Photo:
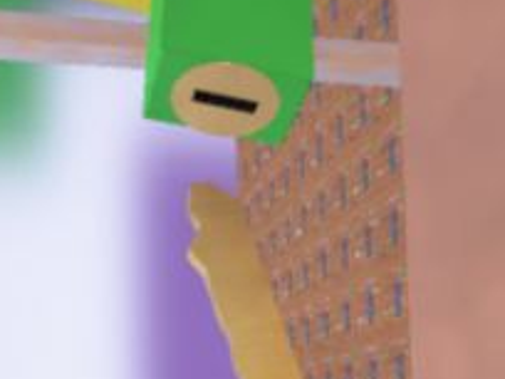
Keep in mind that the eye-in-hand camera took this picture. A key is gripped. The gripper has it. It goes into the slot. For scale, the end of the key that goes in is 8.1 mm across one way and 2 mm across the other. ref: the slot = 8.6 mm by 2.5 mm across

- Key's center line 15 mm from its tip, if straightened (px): (194, 292)
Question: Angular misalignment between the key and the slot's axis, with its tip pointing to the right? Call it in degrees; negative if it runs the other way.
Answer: -18
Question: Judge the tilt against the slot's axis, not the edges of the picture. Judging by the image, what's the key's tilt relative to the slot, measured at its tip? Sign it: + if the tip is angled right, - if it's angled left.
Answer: -18°
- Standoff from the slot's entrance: 13.5 mm
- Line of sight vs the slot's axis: 49°
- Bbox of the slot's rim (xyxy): [191, 88, 259, 114]
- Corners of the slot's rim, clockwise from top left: (195, 88), (259, 101), (254, 114), (191, 101)
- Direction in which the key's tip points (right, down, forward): [-0.30, -0.89, 0.35]
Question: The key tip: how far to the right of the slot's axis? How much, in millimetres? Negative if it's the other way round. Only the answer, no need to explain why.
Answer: -3.0
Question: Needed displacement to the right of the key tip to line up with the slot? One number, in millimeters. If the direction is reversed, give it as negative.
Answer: 3.0
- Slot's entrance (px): (225, 101)
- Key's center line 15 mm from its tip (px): (233, 289)
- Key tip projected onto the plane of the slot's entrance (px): (202, 101)
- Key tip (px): (198, 187)
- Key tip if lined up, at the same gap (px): (222, 187)
